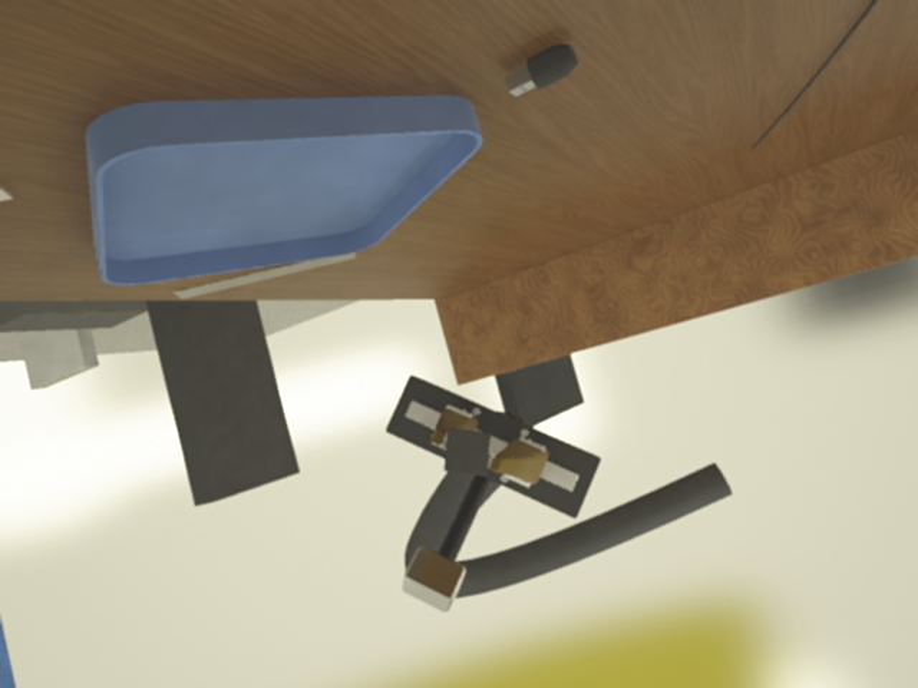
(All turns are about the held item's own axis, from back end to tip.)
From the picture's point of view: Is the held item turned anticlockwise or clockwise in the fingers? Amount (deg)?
anticlockwise, 17°

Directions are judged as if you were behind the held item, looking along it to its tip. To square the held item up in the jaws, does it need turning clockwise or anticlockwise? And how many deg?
anticlockwise, 17°
